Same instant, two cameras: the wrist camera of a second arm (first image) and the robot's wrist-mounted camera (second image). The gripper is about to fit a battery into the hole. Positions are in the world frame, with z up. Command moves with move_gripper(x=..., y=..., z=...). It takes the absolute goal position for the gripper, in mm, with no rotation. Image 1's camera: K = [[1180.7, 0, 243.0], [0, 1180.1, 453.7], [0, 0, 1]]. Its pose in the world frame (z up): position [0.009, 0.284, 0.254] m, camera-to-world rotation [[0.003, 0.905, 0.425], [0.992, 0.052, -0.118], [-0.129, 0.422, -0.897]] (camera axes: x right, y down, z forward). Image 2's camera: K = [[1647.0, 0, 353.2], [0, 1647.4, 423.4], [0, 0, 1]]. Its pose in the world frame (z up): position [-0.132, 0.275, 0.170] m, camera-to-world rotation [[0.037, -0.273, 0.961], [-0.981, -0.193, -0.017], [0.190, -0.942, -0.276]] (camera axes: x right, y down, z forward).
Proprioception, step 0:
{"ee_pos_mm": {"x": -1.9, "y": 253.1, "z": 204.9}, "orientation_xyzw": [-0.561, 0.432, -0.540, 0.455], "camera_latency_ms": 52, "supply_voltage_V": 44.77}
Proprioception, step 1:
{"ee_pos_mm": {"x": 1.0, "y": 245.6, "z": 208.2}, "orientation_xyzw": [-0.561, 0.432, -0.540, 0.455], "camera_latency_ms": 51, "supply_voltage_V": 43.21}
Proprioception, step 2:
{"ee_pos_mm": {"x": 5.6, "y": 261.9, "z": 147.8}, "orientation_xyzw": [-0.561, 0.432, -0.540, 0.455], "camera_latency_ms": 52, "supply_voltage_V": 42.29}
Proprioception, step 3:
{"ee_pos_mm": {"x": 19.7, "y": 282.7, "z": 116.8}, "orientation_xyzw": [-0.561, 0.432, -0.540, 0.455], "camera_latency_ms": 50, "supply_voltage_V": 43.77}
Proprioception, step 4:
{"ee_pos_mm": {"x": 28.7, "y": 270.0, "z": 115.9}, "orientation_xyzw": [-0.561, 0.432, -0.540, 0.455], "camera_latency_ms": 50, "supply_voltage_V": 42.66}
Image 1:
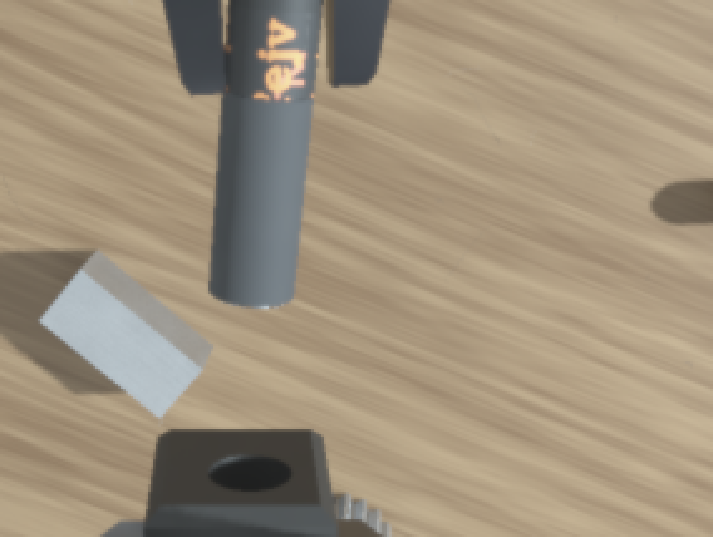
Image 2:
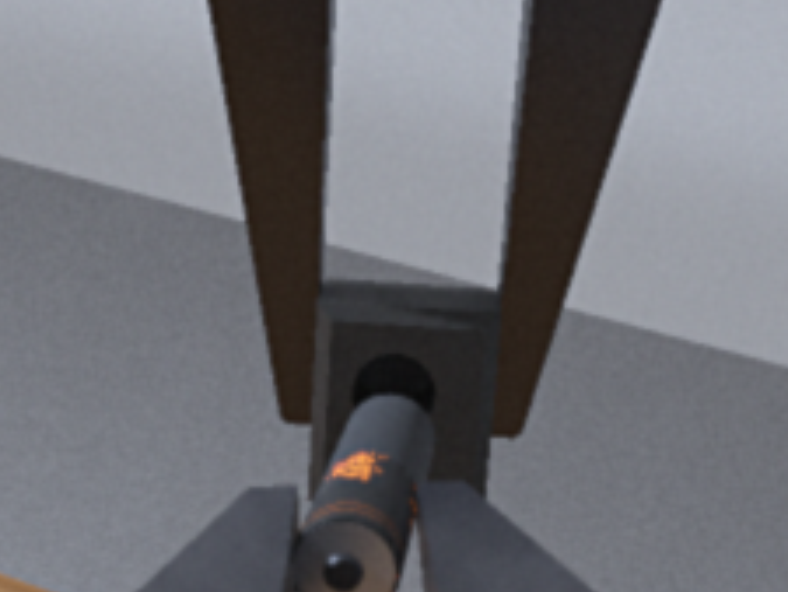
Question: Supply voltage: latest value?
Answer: 42.66 V
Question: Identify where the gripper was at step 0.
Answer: {"x": -1.9, "y": 253.1, "z": 204.9}
